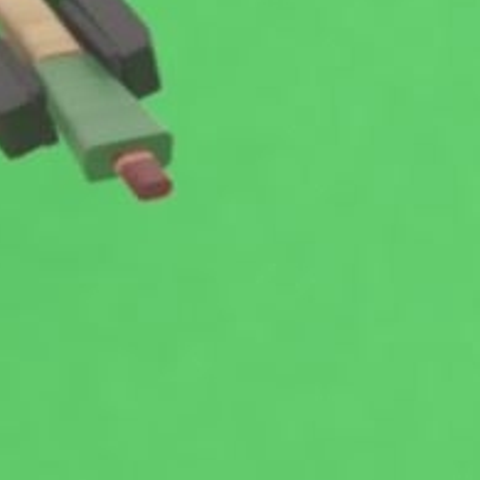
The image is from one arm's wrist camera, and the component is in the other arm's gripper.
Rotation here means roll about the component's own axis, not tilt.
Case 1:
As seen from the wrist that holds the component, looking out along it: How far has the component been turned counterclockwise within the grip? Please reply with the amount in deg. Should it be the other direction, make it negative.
15
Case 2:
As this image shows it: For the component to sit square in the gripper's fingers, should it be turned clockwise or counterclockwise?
Counterclockwise
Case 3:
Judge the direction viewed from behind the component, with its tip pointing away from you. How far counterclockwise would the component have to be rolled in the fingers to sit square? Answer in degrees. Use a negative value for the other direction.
-15
